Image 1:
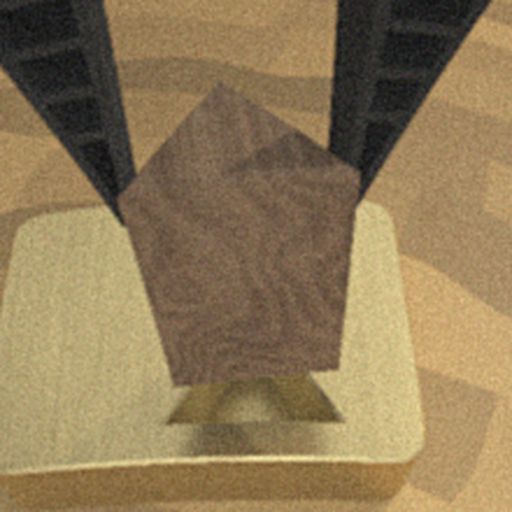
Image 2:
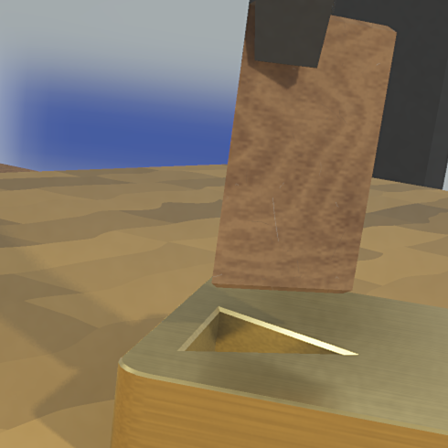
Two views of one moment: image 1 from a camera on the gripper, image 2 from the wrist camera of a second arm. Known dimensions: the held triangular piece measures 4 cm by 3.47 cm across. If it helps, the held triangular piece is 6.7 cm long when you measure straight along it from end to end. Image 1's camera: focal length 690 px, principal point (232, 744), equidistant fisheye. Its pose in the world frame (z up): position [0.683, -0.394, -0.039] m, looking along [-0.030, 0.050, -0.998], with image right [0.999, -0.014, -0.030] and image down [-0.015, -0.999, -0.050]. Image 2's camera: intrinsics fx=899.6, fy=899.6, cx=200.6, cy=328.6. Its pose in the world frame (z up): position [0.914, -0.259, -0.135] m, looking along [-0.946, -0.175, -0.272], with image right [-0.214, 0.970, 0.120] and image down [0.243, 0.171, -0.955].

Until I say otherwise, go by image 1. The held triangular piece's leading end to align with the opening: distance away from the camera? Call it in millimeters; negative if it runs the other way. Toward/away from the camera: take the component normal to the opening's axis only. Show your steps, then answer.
Image 1: bottom at (251, 343), opening at (252, 378)
Image 2: bottom at (263, 281), opening at (251, 335)
Let g be the gap along the axis, d the offset away from image 1's camera, and s the offset to the right in image 1
s ≈ 0.0 mm
In image 1 it looks 9.1 mm out along the axis: 0.55 g + 0.84 d = 9.1
In image 2 it looks 14.4 mm out along the axis: 0.96 g - 0.04 d - 0.27 s = 14.4
Solving: g = 15.0 mm, d = 1.0 mm
So: -1.0
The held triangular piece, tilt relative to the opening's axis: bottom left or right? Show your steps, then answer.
Bottom at (251, 343)
50 mm back along its center line: (238, 201)
If it were straight, that would be at (249, 201)
The difference has a component of 11.8 px left
At about 5.33 px/mm, that's 11.8 / 5.33 = 2.2 mm
Its tail end leans asin(2.2 / 50) = 3° that way, so its bottom points right
So: right
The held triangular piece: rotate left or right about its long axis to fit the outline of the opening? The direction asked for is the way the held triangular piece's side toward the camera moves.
left
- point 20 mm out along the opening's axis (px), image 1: (251, 335)
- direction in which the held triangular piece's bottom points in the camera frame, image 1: [0.07, 0.05, 1.00]
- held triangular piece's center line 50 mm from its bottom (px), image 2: (292, 85)
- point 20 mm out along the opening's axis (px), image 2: (262, 262)
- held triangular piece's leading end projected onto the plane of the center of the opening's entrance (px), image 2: (255, 336)
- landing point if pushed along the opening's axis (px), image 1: (252, 375)
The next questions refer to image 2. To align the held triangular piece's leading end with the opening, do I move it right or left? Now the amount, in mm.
left, 1.0 mm
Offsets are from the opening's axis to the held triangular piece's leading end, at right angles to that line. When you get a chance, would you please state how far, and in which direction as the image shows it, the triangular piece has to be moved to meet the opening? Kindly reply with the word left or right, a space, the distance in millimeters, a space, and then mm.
left 1.0 mm
